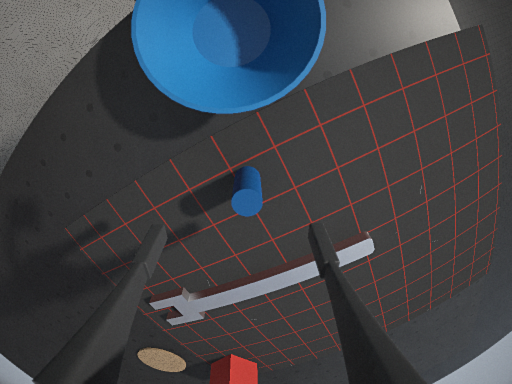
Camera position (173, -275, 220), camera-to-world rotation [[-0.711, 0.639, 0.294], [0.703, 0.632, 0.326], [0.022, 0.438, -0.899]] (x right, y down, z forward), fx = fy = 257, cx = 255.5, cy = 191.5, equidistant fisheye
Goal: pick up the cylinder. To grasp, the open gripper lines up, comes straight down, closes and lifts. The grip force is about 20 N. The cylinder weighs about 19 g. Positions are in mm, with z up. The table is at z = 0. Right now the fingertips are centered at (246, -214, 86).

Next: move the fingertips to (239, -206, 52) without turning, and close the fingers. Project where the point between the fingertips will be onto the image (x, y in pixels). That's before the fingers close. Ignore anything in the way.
(253, 207)

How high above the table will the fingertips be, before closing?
52 mm

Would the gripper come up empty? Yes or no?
Yes

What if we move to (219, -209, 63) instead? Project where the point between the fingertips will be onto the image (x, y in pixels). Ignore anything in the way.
(270, 194)

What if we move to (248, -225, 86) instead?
(221, 223)
